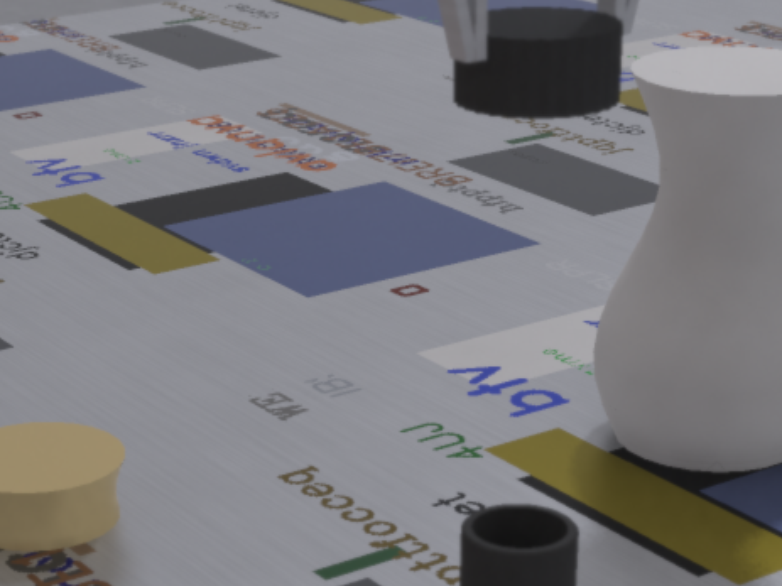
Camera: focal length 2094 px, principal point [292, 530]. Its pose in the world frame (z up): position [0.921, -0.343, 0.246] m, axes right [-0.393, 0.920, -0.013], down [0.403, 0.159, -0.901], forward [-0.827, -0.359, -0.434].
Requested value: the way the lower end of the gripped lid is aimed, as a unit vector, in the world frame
[0.01, 0.02, -1.00]
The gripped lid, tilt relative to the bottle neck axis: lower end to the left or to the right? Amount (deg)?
1° right
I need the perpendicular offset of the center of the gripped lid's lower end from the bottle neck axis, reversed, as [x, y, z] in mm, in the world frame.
[-1.5, -0.5, 0.0]
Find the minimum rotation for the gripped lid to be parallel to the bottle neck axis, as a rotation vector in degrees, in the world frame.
[-1, 1, 0]
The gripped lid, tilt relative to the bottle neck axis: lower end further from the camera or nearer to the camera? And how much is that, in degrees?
1° nearer
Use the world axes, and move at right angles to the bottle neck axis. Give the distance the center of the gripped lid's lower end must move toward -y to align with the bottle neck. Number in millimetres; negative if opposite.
0.5
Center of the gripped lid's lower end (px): [536, 99]
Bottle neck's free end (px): [519, 527]
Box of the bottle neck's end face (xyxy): [463, 503, 576, 552]
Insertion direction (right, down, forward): [0.01, 0.90, 0.43]
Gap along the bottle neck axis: 81.7 mm
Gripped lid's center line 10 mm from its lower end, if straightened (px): [538, 40]
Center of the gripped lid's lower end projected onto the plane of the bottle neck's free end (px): [519, 531]
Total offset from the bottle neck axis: 1.5 mm
